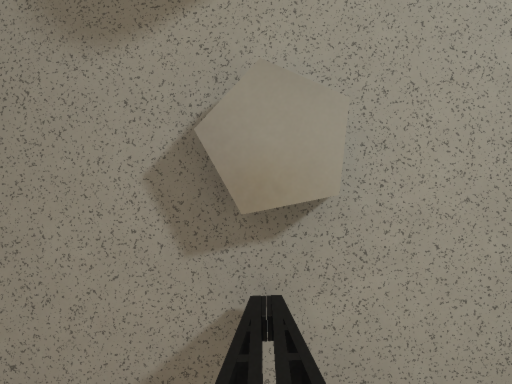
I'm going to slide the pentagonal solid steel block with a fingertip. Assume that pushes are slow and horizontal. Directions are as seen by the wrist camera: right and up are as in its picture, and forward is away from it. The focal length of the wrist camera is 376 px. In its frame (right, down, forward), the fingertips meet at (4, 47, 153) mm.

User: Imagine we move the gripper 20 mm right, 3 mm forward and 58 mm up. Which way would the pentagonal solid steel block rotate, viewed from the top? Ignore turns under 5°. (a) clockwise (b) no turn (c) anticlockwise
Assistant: c

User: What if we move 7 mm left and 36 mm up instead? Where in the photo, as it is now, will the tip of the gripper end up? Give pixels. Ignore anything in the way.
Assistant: (248, 218)

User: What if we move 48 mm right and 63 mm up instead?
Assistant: (384, 152)
